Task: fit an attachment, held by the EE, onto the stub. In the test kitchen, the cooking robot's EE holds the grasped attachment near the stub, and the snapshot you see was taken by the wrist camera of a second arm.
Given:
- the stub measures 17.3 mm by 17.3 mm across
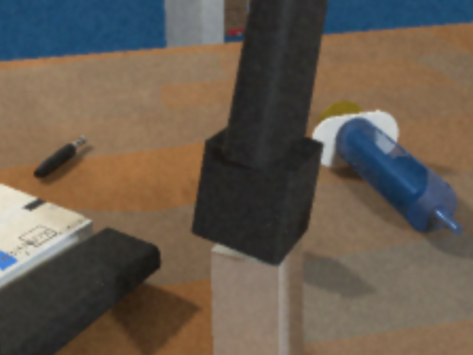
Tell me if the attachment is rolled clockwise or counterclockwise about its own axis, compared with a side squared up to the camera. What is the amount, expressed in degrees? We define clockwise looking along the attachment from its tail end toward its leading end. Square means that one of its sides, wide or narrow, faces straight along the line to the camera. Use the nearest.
Clockwise, 18°
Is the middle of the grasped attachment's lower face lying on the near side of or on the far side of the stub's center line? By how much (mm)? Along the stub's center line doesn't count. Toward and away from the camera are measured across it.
Near side, 7.0 mm
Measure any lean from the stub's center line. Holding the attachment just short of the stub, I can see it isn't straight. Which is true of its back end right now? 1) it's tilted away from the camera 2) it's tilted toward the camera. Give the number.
1
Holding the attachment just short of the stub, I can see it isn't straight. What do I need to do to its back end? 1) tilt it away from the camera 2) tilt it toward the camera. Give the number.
2
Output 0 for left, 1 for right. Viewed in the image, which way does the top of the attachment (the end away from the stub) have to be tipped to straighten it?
0
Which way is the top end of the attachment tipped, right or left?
It's tipped right.
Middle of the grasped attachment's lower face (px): x=250, y=230
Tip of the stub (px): x=258, y=240
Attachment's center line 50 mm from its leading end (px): x=286, y=25
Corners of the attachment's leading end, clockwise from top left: x=188, y=233, x=228, y=198, x=309, y=228, x=277, y=267
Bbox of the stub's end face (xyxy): [210, 217, 303, 267]
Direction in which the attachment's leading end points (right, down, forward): [-0.15, 0.97, 0.19]
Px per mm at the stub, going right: 4.1
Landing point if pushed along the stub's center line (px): x=251, y=256
